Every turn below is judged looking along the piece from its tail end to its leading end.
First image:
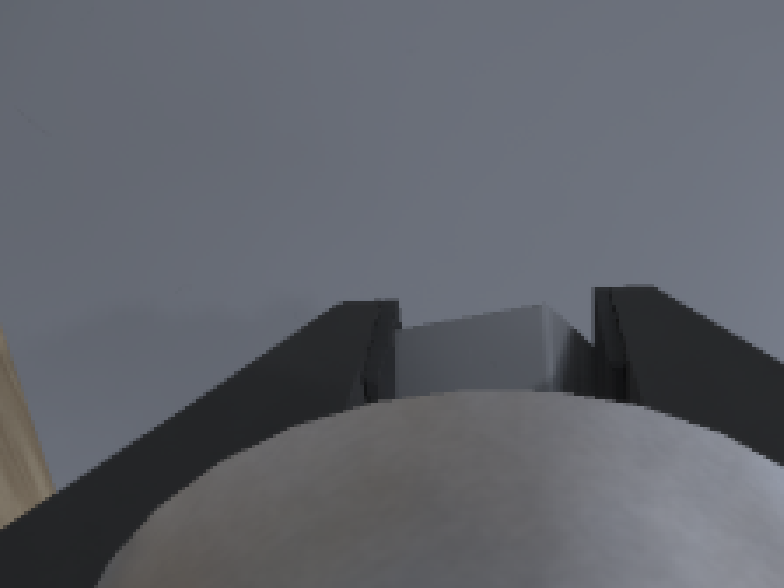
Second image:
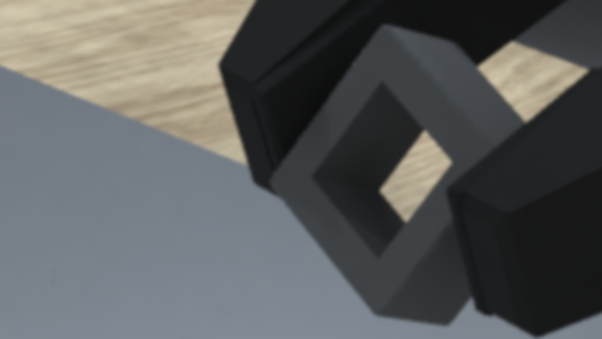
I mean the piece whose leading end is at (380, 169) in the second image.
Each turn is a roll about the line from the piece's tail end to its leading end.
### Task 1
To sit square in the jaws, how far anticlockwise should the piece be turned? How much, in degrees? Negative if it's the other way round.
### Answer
-19

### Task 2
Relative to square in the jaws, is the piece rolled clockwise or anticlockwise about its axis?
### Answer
Anticlockwise
